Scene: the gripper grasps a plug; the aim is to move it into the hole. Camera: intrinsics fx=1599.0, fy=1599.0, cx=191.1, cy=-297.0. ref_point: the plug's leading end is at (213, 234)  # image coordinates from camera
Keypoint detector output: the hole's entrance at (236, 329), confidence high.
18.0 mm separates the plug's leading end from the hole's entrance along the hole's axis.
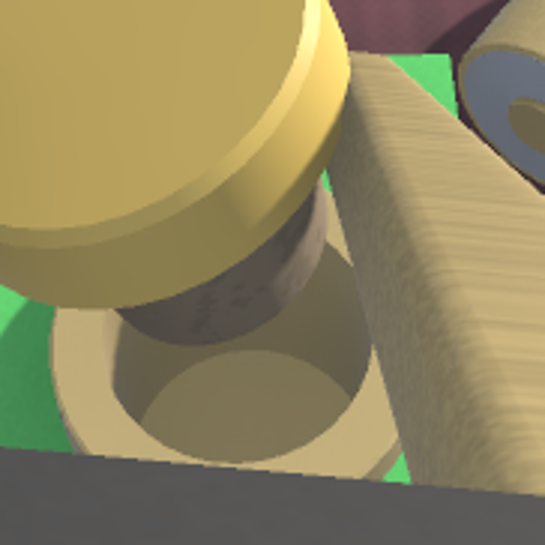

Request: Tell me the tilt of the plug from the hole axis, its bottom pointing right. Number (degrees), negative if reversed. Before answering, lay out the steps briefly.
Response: Bottom at (213, 234)
20 mm back along its center line: (140, 106)
If it were straight, that would be at (198, 101)
The difference has a component of 58.2 px left
At about 11.38 px/mm, that's 58.2 / 11.38 = 5.1 mm
Its back end leans asin(5.1 / 20) = 15° that way, so its bottom points right
=> 15
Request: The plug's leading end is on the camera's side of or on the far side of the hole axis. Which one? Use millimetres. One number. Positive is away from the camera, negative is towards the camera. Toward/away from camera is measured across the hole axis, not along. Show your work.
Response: Bottom at (213, 234), hole at (236, 329)
Gap along the axis ≈ 18.0 mm
Pushed straight in, it lands at (225, 336)
Its miss has a component of 5.9 px towards the camera
Scale that way ≈ 9.03 px/mm
Offset = 5.9 / 9.03 = 0.7 mm
=> -0.7
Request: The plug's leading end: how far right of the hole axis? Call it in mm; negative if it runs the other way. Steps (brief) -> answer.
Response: Bottom at (213, 234), hole at (236, 329)
Gap along the axis ≈ 18.0 mm
Pushed straight in, it lands at (225, 336)
Its miss has a component of 11.4 px left
Scale that way ≈ 9.77 px/mm
Offset = 11.4 / 9.77 = 1.2 mm
=> -1.2
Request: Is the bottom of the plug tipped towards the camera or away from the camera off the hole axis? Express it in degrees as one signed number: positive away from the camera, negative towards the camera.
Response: -2
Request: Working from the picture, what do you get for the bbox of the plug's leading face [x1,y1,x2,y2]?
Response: [103, 134, 327, 345]
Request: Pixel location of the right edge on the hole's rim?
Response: (370, 312)
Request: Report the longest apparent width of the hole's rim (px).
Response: 271 px
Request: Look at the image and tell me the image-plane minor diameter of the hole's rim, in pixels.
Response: 250 px
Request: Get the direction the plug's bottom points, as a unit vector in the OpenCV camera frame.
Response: [0.33, 0.75, 0.57]
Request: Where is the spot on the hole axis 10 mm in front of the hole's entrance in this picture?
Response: (230, 273)
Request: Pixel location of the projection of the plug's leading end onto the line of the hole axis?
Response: (225, 226)
